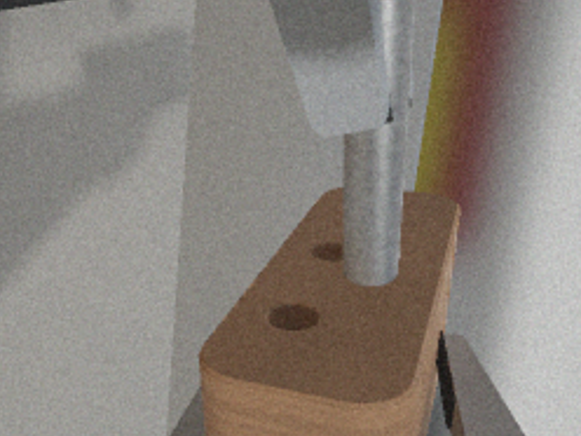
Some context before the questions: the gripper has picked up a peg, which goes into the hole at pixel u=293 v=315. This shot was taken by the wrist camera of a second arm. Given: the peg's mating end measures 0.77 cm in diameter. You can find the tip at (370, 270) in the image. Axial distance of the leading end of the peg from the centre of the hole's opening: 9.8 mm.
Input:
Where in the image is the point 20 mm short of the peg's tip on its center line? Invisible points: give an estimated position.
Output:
(374, 138)
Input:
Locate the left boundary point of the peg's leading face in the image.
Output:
(342, 270)
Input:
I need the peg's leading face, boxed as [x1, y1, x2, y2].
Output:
[343, 255, 397, 286]
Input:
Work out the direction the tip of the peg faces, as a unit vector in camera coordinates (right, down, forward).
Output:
[0.08, 0.81, 0.58]
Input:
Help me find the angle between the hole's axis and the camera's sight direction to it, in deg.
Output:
59°
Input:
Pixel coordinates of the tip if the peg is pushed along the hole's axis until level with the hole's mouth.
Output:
(366, 328)
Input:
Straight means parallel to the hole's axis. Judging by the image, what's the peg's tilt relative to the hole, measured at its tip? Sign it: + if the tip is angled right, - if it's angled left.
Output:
2°
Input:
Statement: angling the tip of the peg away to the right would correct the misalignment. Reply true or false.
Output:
false
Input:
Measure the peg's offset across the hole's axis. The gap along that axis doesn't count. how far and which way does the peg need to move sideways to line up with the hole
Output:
11 mm left
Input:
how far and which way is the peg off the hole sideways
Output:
11 mm right
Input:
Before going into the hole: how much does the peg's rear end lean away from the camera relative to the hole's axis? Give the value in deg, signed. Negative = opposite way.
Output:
-8
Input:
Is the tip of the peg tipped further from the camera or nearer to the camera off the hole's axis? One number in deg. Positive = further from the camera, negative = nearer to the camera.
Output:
8
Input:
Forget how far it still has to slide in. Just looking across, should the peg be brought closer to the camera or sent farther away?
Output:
farther away
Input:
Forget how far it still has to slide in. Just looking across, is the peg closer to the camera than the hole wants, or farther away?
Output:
closer
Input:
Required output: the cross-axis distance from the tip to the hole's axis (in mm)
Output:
12 mm
